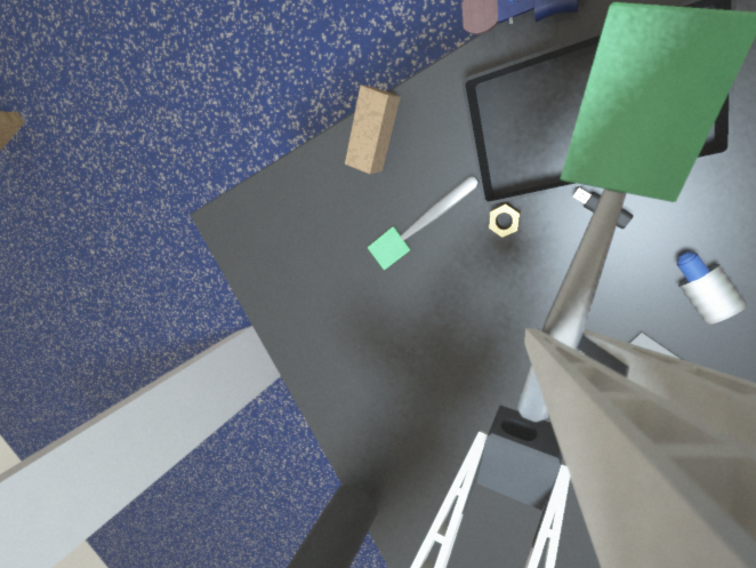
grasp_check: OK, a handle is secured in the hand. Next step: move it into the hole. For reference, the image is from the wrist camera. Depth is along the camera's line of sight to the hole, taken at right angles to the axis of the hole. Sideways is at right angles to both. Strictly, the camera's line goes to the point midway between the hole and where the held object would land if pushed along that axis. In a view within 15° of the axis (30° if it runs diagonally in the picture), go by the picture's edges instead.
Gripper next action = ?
Tilt the handle's rear end 3° left, pivoting on its leading end. Move the handle 2.9 mm left. Then guide it straight in.

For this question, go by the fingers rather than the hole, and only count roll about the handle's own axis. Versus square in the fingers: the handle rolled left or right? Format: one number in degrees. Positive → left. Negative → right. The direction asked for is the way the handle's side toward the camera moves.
25

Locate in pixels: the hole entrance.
[518, 429]

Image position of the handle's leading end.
[530, 416]

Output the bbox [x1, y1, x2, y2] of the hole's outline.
[500, 418, 537, 441]

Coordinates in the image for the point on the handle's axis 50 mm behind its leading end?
[564, 323]

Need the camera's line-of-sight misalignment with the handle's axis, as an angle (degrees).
43°

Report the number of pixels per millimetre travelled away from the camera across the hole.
1.7

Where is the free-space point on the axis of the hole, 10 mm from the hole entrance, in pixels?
[523, 414]

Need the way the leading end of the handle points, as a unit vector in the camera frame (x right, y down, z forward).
[-0.05, 0.77, 0.63]

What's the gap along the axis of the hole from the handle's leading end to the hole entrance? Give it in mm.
10.9 mm

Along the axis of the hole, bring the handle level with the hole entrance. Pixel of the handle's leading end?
[525, 432]
